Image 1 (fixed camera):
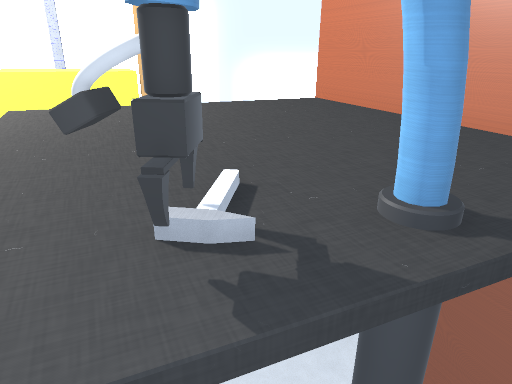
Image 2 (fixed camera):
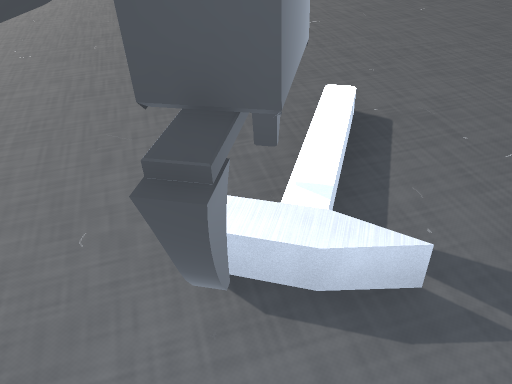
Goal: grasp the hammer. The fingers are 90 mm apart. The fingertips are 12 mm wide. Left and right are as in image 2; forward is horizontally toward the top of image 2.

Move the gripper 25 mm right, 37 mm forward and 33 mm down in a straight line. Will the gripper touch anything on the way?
Yes.
